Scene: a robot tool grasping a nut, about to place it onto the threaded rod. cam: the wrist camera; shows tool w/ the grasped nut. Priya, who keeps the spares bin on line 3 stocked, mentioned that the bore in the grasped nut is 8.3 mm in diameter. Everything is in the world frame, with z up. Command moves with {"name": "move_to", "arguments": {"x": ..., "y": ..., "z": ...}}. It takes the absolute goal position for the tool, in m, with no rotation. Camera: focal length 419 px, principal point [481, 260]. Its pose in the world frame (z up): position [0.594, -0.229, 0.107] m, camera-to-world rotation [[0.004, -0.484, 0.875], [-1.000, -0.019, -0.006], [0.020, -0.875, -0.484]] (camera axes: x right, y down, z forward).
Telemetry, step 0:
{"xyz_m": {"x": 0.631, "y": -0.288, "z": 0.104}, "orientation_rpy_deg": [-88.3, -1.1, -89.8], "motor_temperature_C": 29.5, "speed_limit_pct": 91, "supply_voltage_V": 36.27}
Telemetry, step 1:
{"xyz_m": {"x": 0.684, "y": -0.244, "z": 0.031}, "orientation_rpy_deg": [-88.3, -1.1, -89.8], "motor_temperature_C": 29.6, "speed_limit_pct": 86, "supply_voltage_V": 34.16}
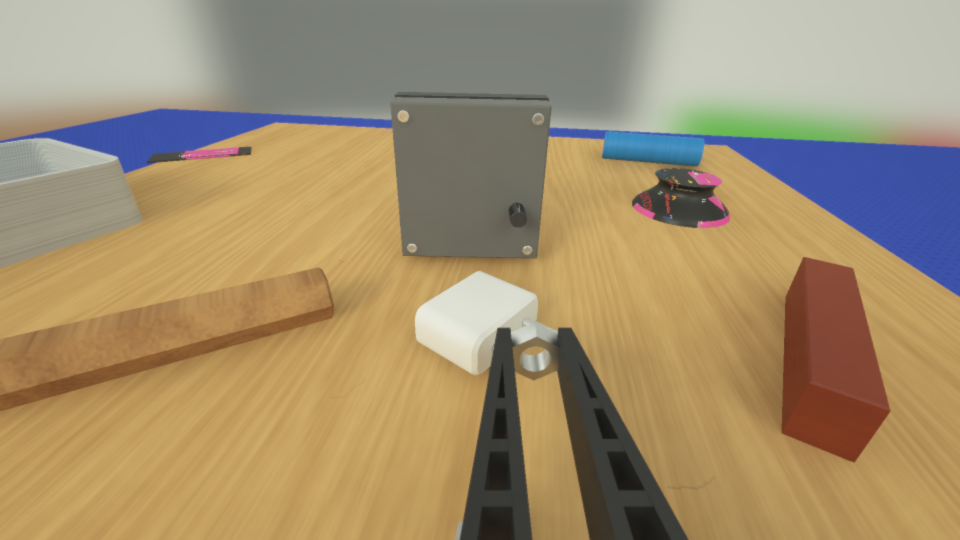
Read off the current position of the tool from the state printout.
{"x": 0.684, "y": -0.244, "z": 0.031}
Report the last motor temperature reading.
29.6 C
